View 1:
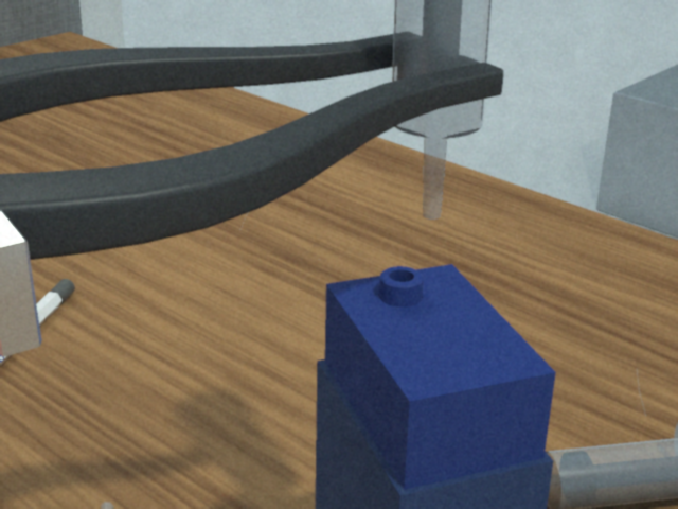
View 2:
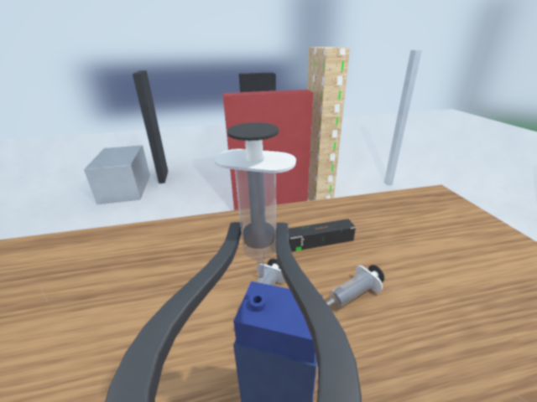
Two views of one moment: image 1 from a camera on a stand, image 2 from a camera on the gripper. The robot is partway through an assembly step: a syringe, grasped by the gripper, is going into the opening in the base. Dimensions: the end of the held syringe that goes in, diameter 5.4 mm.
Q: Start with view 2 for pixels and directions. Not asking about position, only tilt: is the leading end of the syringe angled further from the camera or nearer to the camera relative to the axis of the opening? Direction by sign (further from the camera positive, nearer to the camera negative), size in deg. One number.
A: 1
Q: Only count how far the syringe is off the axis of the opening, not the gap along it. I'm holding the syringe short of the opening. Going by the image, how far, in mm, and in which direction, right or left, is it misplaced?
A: 3.4 mm, right
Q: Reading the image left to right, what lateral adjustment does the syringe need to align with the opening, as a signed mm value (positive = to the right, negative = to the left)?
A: -3.4 mm
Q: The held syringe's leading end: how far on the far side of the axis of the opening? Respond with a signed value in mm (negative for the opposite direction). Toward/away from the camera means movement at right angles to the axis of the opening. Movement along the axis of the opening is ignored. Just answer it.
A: 5.4
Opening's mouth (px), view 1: (401, 275)
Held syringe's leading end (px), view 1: (431, 215)
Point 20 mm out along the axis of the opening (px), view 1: (405, 200)
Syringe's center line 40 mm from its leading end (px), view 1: (440, 49)
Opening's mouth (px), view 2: (257, 299)
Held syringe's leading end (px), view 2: (261, 275)
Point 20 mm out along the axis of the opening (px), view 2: (256, 277)
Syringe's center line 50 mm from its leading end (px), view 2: (257, 211)
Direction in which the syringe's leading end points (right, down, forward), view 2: [0.02, 0.87, 0.50]
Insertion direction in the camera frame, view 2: [0.01, 0.87, 0.49]
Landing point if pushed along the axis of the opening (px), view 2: (262, 292)
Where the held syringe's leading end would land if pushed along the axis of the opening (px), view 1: (427, 274)
